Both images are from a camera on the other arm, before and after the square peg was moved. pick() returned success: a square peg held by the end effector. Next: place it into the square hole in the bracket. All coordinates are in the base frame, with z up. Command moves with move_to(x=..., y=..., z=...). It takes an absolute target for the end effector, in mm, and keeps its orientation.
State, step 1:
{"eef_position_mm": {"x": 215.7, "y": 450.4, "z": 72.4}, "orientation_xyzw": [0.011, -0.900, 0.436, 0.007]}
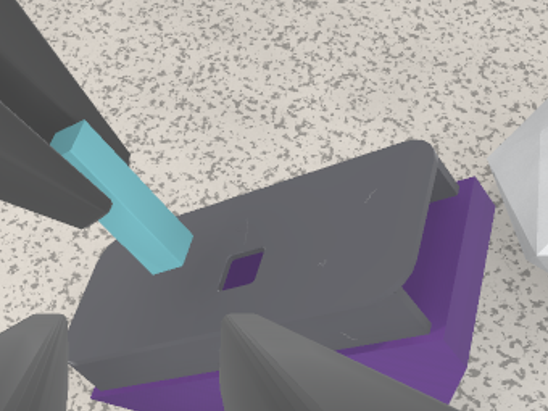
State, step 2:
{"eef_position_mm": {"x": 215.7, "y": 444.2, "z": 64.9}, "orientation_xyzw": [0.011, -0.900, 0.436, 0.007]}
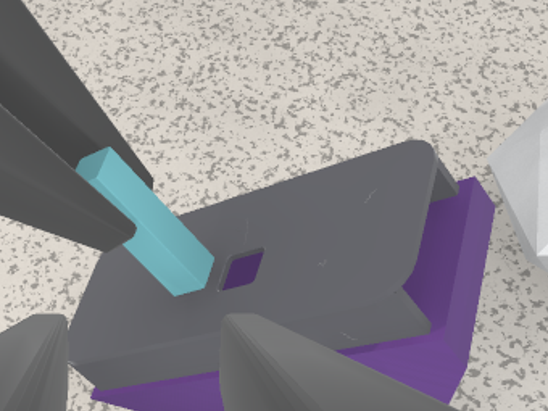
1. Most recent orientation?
[0.011, -0.900, 0.436, 0.007]
